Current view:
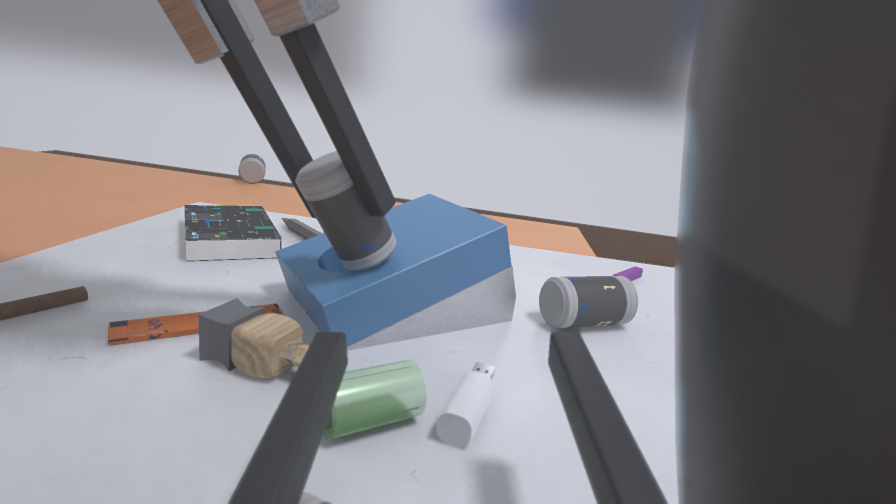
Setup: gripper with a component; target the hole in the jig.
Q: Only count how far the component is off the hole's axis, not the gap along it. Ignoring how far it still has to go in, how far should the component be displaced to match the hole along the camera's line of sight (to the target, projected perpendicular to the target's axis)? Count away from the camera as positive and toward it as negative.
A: +12.2 mm

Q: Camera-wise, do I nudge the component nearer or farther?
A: farther

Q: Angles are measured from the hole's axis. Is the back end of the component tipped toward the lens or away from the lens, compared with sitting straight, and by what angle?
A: Toward the lens, 3.0°

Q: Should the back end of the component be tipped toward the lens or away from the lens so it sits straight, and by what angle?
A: Away from the lens, 3.0°

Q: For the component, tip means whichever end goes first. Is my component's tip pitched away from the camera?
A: Yes.

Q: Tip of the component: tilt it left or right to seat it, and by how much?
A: Left by 11.5°

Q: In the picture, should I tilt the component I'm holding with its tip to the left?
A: Yes

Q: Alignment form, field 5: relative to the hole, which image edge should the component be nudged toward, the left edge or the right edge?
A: Left edge
